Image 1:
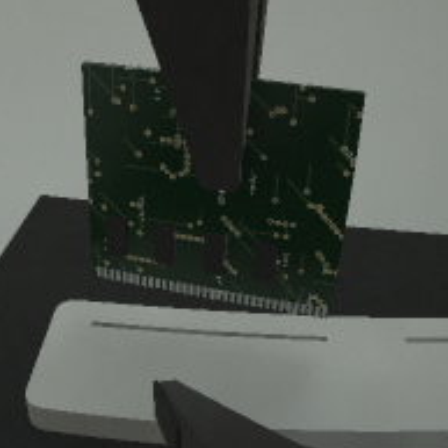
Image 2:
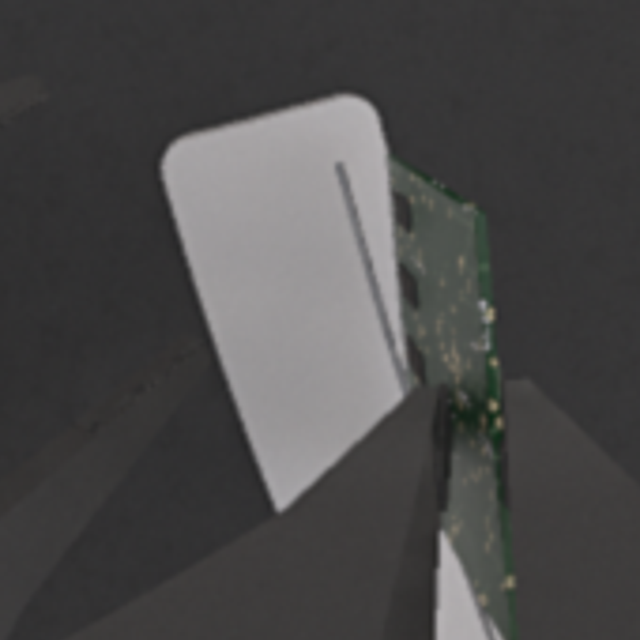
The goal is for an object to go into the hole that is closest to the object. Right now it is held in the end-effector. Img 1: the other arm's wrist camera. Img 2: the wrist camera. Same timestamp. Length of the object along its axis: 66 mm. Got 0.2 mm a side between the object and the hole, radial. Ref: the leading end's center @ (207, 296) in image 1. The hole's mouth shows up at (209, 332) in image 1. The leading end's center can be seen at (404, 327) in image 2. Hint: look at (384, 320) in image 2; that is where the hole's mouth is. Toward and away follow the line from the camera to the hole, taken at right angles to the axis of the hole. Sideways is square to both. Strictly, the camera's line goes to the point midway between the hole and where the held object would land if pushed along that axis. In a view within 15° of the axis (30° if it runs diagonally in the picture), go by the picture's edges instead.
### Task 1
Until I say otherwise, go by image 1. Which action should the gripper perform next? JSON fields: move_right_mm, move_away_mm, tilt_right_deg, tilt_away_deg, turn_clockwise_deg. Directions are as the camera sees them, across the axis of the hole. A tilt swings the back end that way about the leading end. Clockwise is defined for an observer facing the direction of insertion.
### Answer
{"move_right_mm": 1.3, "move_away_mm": -2.5, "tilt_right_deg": 0, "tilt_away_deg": 0, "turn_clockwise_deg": -11}
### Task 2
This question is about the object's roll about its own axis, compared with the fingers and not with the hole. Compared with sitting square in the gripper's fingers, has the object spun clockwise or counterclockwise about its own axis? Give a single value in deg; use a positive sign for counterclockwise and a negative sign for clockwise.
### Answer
0
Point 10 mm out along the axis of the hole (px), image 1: (211, 307)
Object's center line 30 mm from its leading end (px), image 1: (213, 207)
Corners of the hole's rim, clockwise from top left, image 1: (95, 321), (323, 336), (323, 340), (94, 325)
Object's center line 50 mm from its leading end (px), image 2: (468, 418)
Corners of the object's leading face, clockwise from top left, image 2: (386, 162), (394, 161), (424, 476), (416, 477)
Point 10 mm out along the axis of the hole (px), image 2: (392, 334)
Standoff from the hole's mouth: 11.7 mm
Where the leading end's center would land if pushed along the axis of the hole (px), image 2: (393, 311)
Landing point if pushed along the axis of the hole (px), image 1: (205, 327)
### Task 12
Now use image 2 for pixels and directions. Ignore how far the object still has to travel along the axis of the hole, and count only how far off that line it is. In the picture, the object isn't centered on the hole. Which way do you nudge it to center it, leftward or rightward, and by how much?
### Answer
Leftward, 2.7 mm
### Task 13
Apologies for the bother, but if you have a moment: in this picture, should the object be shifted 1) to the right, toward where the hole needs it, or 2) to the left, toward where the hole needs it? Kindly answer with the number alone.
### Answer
2
